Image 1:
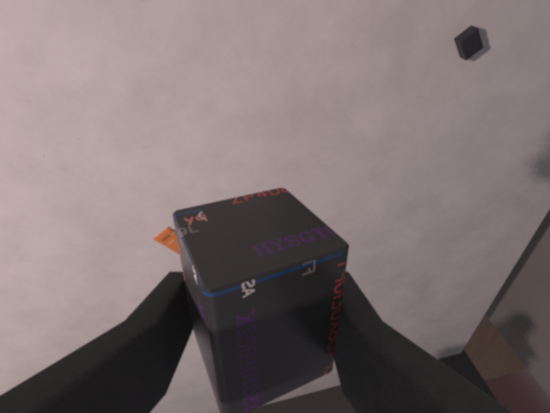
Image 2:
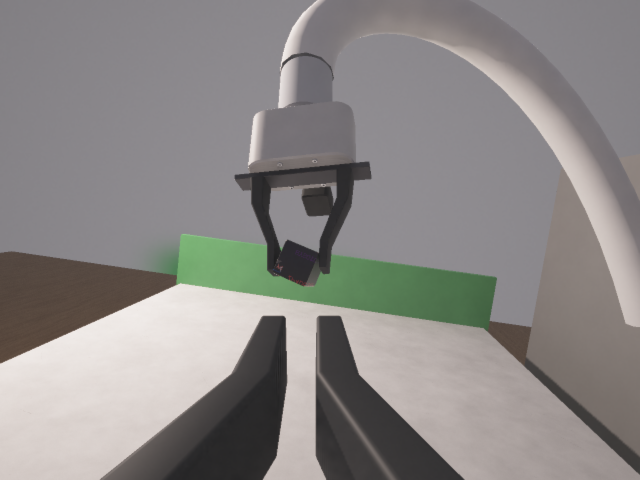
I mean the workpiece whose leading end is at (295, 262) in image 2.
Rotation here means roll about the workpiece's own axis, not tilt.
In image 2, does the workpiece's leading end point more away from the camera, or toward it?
Toward
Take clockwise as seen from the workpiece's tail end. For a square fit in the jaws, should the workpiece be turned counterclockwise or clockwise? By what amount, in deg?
26° clockwise
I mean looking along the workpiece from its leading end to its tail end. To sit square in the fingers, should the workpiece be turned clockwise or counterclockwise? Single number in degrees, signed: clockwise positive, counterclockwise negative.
-26
